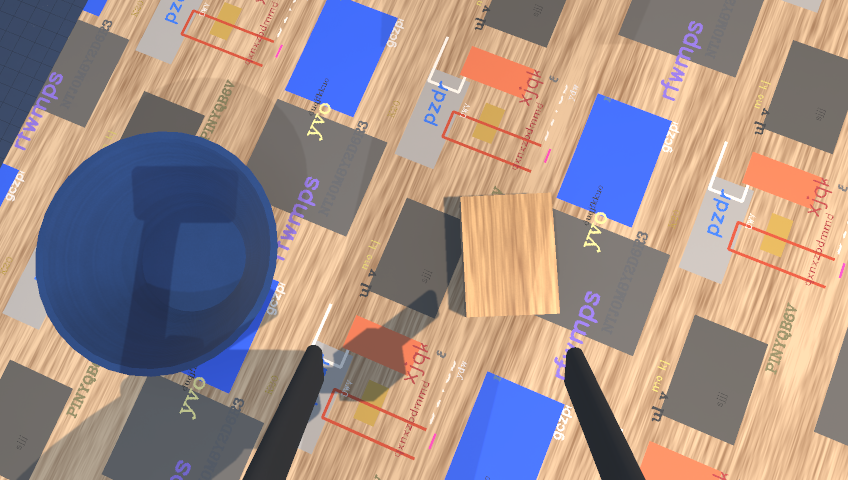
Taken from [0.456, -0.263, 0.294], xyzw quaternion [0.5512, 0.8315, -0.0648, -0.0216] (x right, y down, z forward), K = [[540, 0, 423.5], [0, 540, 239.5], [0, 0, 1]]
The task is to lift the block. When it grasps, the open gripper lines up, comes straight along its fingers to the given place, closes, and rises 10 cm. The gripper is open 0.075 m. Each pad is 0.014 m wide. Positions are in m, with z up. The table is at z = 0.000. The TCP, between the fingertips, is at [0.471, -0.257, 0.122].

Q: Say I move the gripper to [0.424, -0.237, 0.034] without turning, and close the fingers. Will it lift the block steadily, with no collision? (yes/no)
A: no

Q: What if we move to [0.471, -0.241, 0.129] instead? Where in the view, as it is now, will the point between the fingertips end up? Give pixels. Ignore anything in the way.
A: [492, 388]

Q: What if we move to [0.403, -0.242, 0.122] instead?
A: [565, 187]

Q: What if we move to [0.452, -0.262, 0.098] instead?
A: [449, 303]

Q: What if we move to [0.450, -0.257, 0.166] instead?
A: [476, 302]

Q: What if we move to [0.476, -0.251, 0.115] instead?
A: [452, 385]

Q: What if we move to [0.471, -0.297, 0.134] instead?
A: [318, 314]

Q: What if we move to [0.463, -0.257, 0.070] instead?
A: [450, 335]

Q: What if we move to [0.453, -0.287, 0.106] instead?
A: [382, 277]
